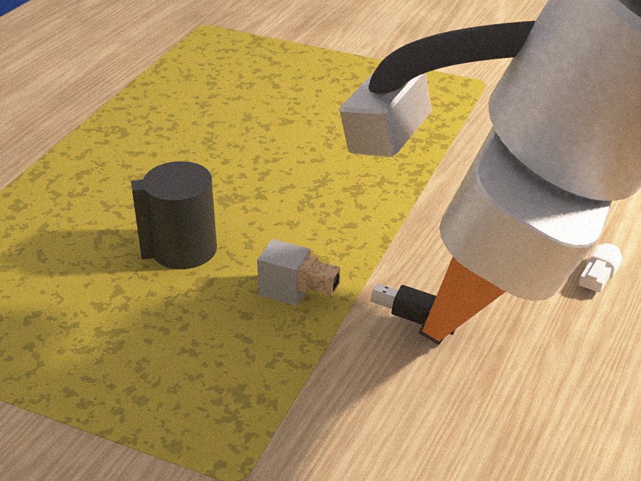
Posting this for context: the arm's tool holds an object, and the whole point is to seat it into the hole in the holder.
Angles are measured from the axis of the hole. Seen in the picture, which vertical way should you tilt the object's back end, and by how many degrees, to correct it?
Up, 3.6°
